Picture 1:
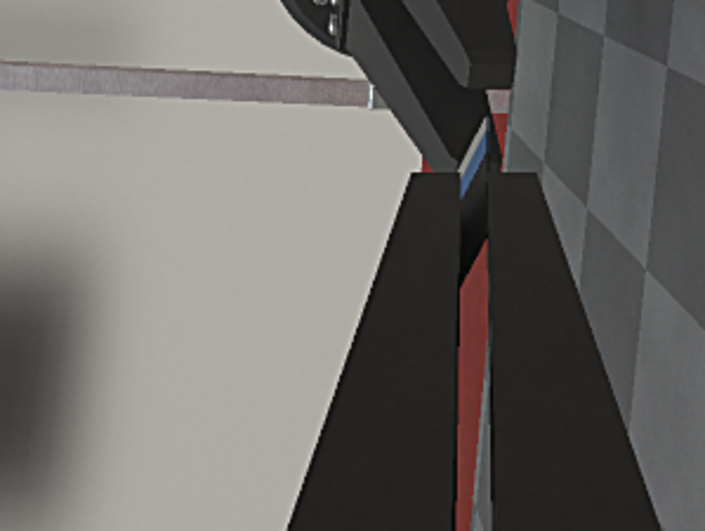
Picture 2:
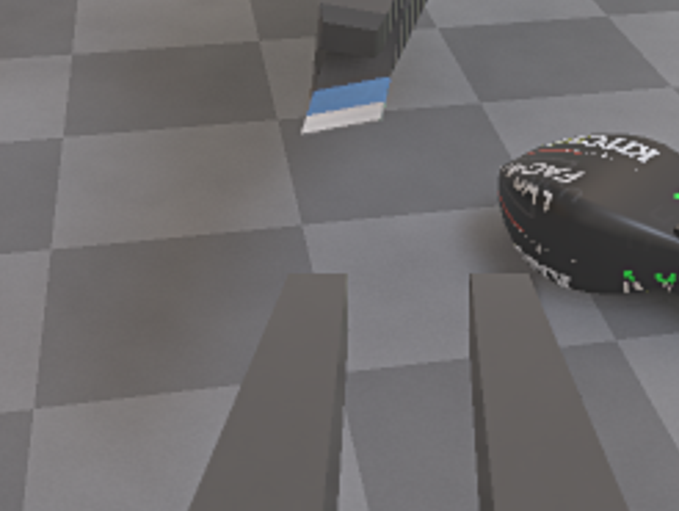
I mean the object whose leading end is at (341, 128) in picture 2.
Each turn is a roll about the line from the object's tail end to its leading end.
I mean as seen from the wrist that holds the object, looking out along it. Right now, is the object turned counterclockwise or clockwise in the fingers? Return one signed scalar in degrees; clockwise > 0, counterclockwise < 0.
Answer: 24
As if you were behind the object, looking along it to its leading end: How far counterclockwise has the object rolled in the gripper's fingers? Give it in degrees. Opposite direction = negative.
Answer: -24
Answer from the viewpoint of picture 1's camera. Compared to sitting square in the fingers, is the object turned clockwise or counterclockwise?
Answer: clockwise
